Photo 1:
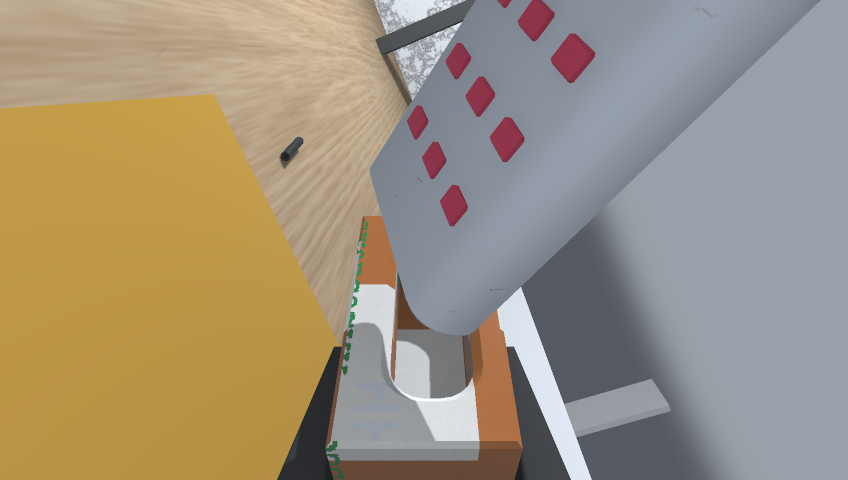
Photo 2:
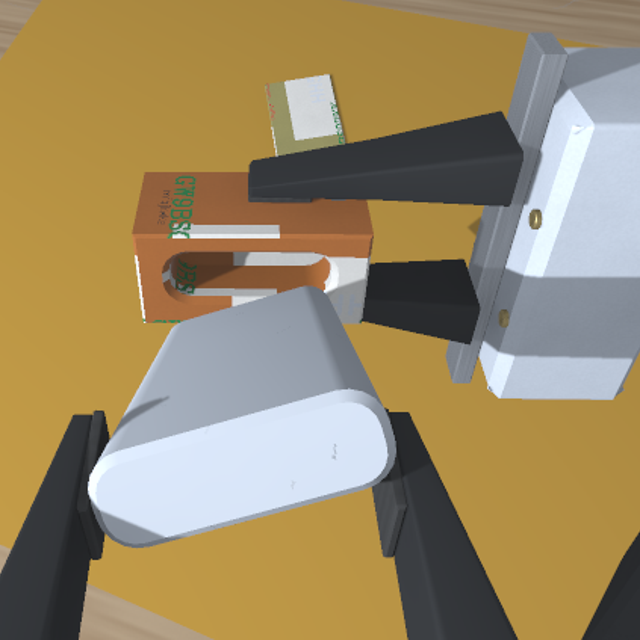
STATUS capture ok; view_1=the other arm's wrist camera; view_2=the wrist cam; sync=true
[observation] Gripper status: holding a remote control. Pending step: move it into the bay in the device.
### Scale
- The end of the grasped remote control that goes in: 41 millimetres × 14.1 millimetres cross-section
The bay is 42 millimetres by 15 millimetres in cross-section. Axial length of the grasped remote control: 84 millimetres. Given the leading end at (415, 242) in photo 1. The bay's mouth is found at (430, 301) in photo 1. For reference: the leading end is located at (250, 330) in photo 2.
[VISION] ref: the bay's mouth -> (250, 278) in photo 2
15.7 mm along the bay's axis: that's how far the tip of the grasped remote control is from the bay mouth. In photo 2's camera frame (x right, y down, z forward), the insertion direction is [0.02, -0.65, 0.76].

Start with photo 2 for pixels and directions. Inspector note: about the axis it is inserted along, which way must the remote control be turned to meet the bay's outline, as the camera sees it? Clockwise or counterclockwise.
clockwise

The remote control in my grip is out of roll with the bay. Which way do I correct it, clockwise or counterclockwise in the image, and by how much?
Clockwise, by 17°.

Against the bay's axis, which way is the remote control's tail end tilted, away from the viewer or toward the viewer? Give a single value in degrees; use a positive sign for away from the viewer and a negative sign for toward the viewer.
-32

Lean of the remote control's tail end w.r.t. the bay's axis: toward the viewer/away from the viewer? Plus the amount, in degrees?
32° toward

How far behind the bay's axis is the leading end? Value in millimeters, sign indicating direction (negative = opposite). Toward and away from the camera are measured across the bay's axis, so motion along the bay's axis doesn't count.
3.0

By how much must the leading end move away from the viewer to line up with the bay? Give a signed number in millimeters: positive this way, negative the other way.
-3.0

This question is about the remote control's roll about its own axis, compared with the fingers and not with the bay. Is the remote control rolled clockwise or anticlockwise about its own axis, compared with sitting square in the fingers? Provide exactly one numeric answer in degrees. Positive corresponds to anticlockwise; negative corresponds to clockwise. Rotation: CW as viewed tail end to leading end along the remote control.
16

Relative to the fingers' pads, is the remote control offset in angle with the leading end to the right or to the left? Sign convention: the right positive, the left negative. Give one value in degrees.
2
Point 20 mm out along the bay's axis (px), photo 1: (432, 223)
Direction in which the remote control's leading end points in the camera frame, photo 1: [-0.53, 0.66, 0.53]
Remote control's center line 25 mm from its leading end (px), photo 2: (248, 356)
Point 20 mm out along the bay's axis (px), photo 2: (249, 334)
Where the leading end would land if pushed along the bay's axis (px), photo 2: (250, 287)
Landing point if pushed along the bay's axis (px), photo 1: (416, 301)

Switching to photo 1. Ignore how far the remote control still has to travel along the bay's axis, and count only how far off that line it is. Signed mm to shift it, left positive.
-3.0 mm

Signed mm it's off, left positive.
3.0 mm

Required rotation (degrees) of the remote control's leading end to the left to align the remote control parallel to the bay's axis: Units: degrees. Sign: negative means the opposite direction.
-32

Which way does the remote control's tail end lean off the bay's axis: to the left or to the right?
Right
